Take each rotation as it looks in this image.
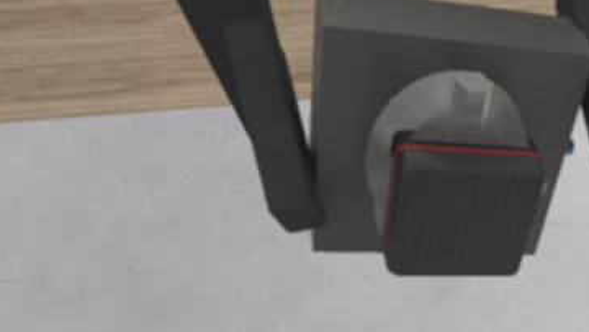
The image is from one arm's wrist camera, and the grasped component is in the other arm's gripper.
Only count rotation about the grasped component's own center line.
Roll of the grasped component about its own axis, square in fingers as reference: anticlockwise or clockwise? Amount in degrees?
18 degrees clockwise
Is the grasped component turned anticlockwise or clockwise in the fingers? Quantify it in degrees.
18 degrees clockwise
